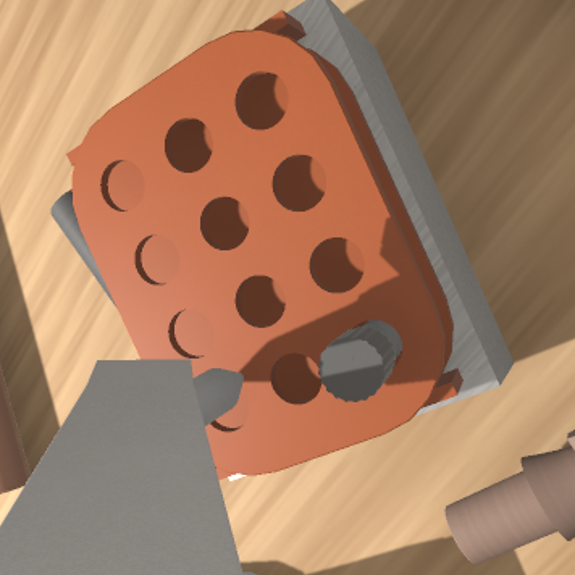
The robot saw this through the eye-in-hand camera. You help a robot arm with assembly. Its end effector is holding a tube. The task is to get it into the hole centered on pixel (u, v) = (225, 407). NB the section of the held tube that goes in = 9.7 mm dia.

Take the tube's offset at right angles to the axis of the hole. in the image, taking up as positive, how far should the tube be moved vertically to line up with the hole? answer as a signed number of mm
-7.5 mm

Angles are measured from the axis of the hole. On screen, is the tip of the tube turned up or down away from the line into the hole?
up

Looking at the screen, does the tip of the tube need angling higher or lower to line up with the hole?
Lower

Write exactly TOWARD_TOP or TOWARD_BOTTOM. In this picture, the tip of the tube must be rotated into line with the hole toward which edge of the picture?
TOWARD_BOTTOM

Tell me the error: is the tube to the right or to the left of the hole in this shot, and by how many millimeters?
To the right, 3.4 millimeters

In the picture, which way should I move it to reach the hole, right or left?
left

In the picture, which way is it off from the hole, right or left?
right

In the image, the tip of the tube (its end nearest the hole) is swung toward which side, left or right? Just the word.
right

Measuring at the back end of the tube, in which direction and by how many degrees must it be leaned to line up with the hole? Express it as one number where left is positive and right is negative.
-8°

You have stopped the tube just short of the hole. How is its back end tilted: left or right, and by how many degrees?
Left, 8°
